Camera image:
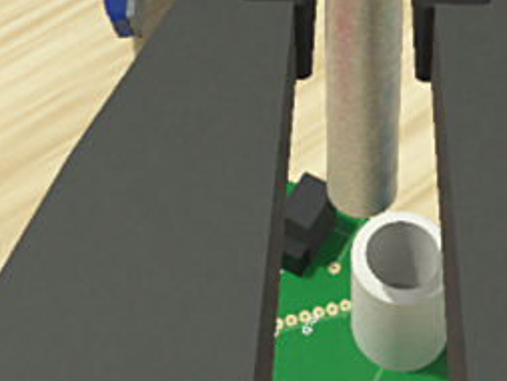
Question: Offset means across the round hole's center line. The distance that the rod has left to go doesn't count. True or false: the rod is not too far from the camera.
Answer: True
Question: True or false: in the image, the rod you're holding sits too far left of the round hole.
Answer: True
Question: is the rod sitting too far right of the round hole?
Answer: no
